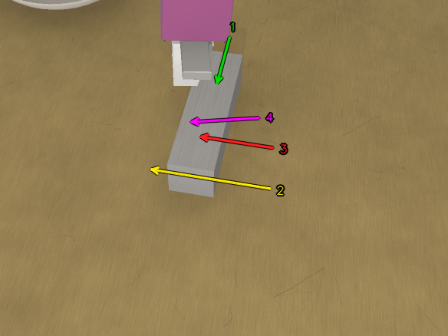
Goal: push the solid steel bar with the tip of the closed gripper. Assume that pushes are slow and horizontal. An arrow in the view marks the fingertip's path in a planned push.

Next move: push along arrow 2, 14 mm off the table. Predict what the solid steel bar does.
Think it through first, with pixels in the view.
The push goes from (270, 188) to (151, 169).
In the view, it goes mostly left.
The center of mass is at (207, 118).
The push's line passes below the center of mass.
Pushing left, below the center of mass, turns it clockwise.
Answer: It slides, and turns clockwise by about 40° (seen from above).
